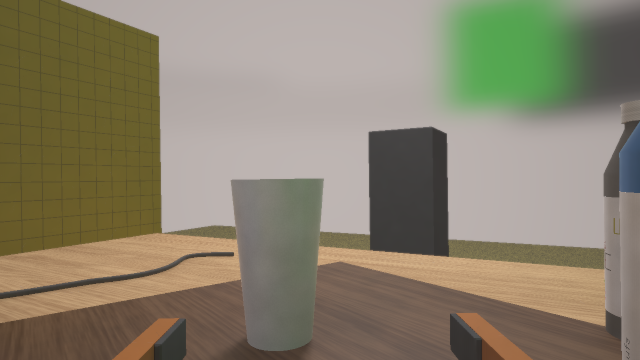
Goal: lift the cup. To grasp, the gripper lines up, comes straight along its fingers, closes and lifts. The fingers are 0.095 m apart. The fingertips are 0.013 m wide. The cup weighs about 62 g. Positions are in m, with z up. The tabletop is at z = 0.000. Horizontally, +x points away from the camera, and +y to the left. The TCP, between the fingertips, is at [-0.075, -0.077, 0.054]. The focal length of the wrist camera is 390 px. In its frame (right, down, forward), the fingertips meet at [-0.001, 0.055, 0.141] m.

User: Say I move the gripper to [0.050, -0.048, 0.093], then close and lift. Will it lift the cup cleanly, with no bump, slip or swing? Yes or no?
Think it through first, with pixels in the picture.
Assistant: Open fingertips: [206, 206] and [345, 204]
Their height above the table: 0.093 m
Way in: clear.
The fingers overlap it by 0.023 m from their tips.
Width at the pads: 0.059 m
Once gripped, the pads press on it about 20° from head-on.
Weight: about 62 g
Center of mass: [278, 259]
The pads can hold that.
Answer: Yes
